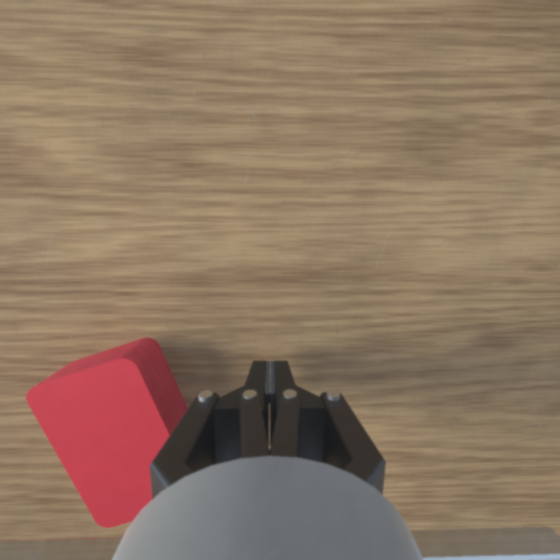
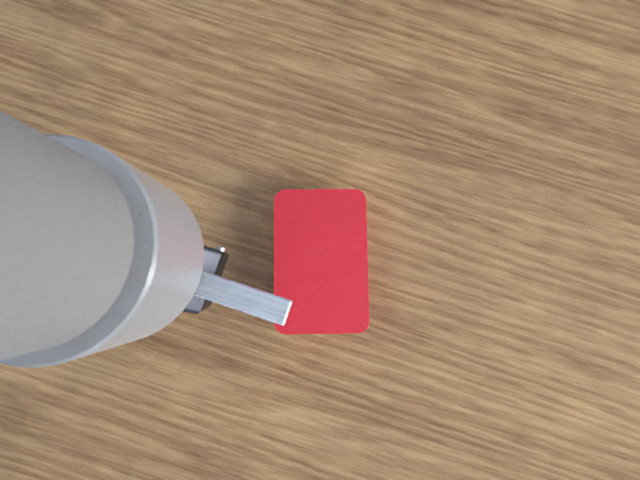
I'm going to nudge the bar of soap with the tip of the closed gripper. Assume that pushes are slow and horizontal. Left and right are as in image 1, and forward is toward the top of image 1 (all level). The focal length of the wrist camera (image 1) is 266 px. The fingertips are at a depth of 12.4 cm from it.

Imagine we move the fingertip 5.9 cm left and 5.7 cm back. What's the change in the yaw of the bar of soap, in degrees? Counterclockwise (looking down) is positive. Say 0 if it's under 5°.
-42

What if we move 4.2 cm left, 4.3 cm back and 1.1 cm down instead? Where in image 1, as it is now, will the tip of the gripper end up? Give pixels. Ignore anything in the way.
(191, 445)

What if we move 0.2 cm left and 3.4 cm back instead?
(265, 447)
